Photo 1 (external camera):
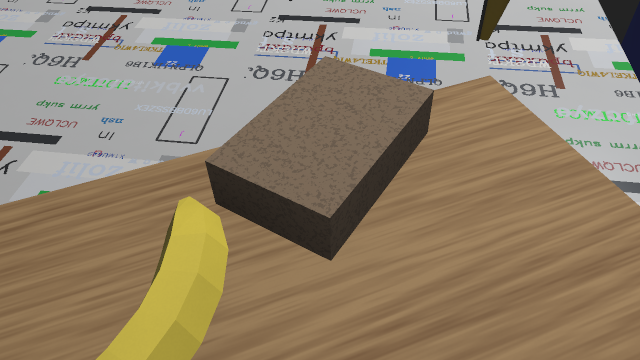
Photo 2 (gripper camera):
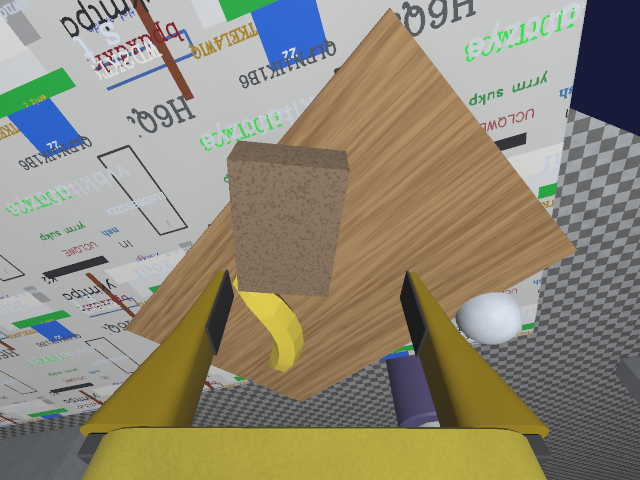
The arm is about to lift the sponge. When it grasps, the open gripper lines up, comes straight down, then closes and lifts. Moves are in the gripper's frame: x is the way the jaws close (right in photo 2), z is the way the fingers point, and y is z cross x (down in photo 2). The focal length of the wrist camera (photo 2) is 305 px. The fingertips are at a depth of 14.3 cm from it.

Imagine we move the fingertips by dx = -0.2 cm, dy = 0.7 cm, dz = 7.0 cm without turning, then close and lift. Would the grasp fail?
Yes.

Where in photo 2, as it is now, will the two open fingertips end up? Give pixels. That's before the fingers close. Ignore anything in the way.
[254, 214] and [375, 215]

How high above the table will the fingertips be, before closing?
1.3 cm
